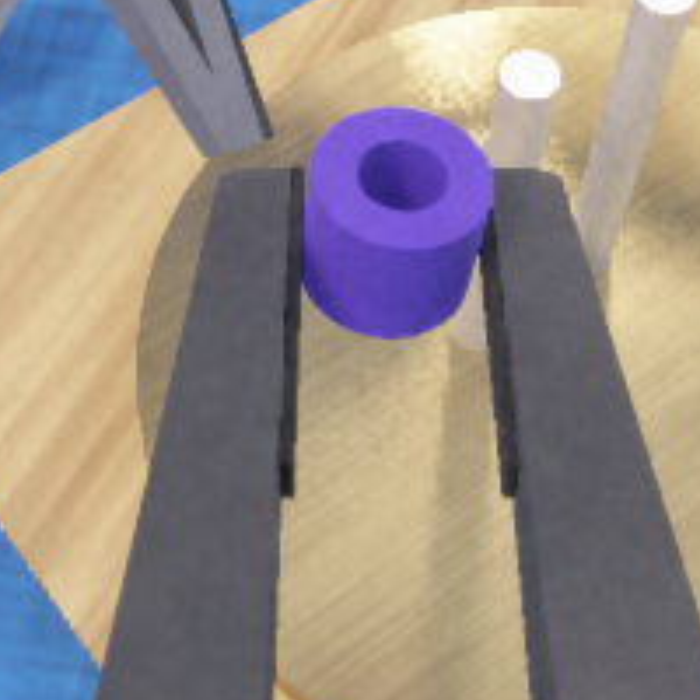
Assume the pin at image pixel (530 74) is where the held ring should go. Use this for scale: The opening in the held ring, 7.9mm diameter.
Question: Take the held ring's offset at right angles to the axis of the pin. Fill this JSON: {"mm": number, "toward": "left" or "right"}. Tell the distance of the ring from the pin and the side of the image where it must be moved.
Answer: {"mm": 11.0, "toward": "right"}
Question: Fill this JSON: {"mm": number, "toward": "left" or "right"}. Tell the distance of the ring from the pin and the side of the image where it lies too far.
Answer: {"mm": 11.0, "toward": "left"}
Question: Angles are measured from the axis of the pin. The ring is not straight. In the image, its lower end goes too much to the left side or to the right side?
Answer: left
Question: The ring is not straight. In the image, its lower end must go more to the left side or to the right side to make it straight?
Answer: right
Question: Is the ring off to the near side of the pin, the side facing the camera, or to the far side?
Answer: near
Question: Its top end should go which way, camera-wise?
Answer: Toward the camera.
